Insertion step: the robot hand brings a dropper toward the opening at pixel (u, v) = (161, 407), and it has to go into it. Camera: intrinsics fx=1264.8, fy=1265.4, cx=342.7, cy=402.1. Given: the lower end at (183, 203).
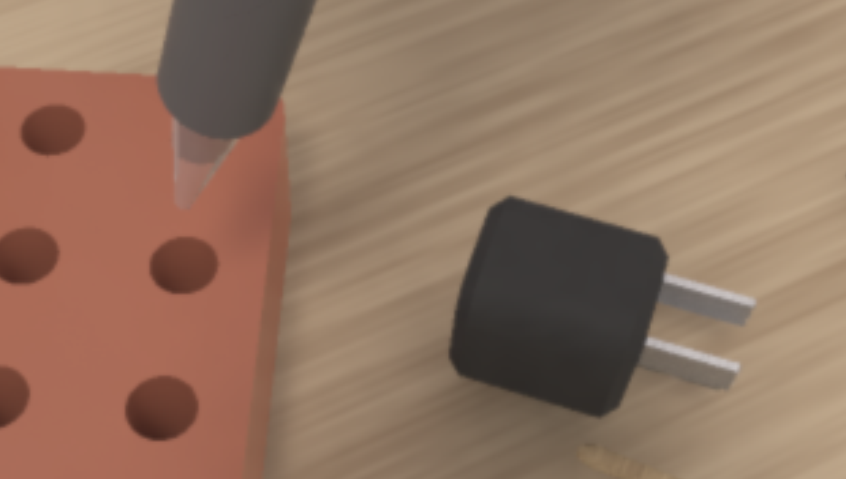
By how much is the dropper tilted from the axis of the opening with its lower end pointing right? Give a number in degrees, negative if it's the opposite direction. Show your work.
Lower end at (183, 203)
30 mm back along its center line: (222, 70)
If it were straight, that would be at (153, 40)
The difference has a component of 60.9 px right
At about 9.02 px/mm, that's 60.9 / 9.02 = 6.8 mm
Its tail end leans asin(6.8 / 30) = 13° that way, so its lower end points left
Answer: -13
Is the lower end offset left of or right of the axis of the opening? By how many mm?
right, 9.3 mm
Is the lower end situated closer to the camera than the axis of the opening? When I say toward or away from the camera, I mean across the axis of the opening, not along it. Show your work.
Lower end at (183, 203), opening at (161, 407)
Gap along the axis ≈ 31.6 mm
Pushed straight in, it lands at (206, 326)
Its miss has a component of 69.7 px farther from the camera
Scale that way ≈ 5.72 px/mm
Offset = 69.7 / 5.72 = 12.2 mm
Answer: no
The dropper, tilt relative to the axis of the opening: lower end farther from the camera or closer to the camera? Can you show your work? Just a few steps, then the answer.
Lower end at (183, 203)
30 mm back along its center line: (222, 70)
If it were straight, that would be at (153, 40)
The difference has a component of 34.8 px closer to the camera
At about 6.86 px/mm, that's 34.8 / 6.86 = 5.1 mm
Its tail end leans asin(5.1 / 30) = 10° that way, so its lower end points farther from the camera
Answer: farther
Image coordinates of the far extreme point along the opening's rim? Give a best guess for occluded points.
(155, 376)
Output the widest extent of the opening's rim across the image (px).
74 px
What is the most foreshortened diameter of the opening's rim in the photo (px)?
64 px
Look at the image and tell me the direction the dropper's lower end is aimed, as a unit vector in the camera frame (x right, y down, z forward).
[-0.26, 0.35, 0.90]
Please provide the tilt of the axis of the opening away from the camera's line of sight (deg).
28°
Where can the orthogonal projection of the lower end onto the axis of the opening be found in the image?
(129, 293)
